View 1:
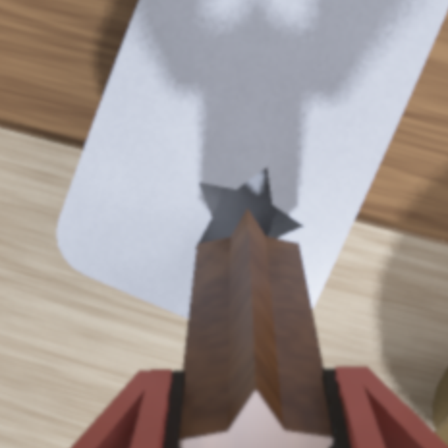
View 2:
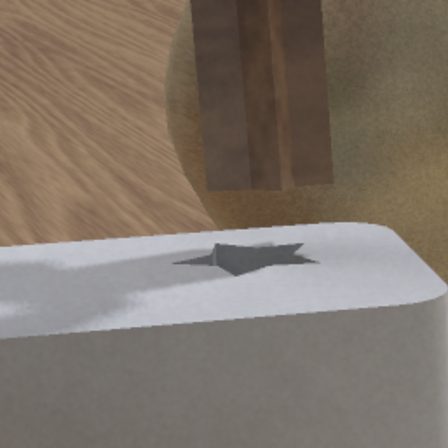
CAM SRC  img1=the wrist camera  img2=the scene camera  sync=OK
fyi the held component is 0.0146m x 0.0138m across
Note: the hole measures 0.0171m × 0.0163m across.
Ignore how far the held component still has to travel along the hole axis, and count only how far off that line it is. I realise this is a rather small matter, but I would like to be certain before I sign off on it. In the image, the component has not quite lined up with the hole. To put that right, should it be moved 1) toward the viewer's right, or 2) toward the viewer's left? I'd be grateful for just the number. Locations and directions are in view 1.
2
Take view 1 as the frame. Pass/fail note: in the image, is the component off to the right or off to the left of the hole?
Off to the right
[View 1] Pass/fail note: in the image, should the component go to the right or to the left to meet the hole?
To the left
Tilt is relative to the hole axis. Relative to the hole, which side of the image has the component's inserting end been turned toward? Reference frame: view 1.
Left
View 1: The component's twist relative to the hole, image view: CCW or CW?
CCW
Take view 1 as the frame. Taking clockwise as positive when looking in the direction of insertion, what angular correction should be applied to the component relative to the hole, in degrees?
23°
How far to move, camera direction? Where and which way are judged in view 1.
3 mm toward the camera.
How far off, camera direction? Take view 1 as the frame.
3 mm too far from the camera.
